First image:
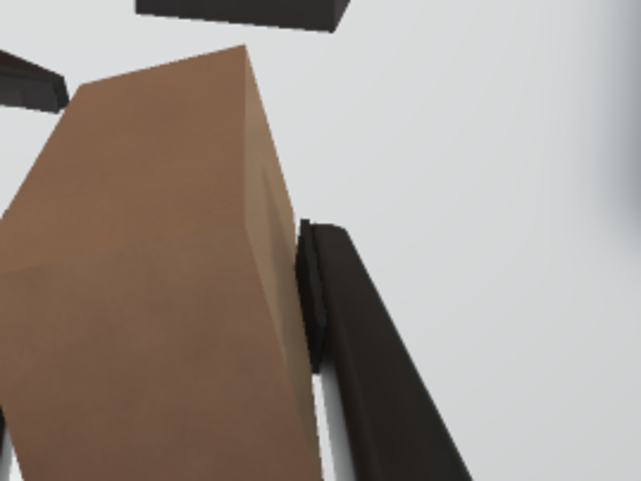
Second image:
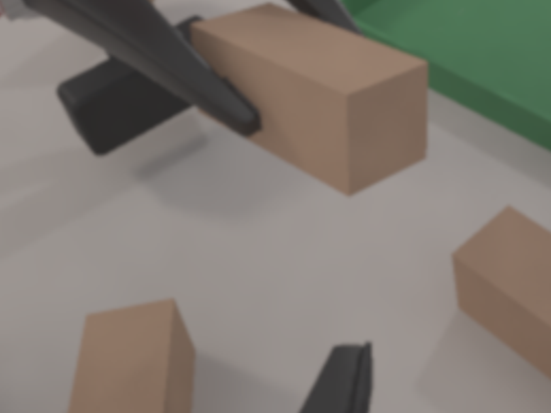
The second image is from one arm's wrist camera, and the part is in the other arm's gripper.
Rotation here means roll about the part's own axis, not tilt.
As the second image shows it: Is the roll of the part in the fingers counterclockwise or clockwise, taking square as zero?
clockwise
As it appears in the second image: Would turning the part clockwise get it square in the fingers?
no
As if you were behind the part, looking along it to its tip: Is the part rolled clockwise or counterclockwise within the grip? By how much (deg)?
18° counterclockwise
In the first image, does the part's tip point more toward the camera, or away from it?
away
